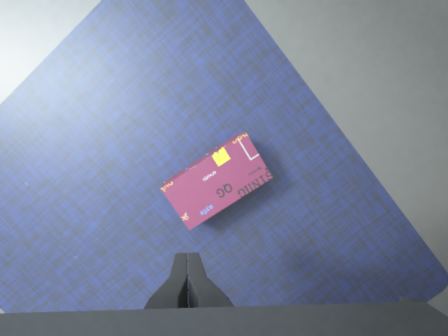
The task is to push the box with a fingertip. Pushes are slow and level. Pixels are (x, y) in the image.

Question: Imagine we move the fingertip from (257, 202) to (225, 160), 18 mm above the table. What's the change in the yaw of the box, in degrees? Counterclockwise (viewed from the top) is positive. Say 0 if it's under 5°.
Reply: 46
